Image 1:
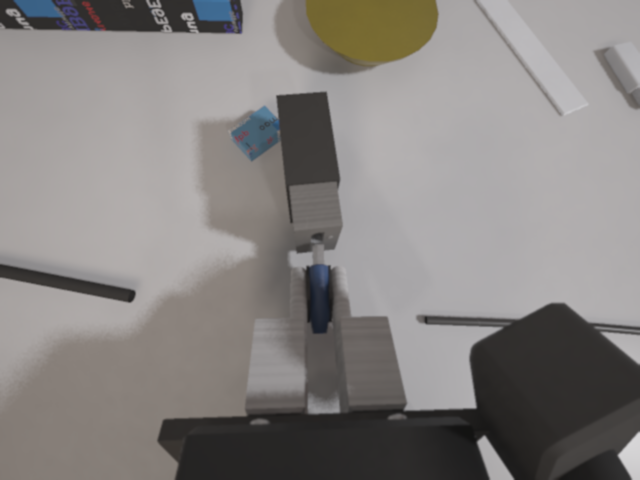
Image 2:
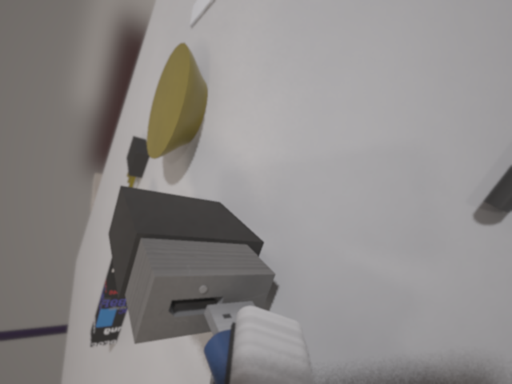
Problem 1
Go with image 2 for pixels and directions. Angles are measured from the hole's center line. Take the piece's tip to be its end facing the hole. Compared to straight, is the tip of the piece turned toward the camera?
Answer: Yes

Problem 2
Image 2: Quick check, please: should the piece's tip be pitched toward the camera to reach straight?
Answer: No

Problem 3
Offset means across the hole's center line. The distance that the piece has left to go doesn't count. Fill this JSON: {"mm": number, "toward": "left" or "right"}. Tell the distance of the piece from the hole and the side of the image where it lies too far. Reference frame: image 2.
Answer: {"mm": 6.4, "toward": "right"}

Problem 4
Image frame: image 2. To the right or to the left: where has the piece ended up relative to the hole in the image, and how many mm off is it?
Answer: To the right, 6.4 mm

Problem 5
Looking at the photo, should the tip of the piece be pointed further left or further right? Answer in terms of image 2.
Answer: It should be pointed further left.

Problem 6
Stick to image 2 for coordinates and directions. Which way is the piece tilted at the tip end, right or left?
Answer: Right

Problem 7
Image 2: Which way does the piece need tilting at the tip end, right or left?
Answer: Left

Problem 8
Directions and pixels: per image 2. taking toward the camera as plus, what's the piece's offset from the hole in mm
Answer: -5.1 mm

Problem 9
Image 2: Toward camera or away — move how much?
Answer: 5.1 mm toward the camera.
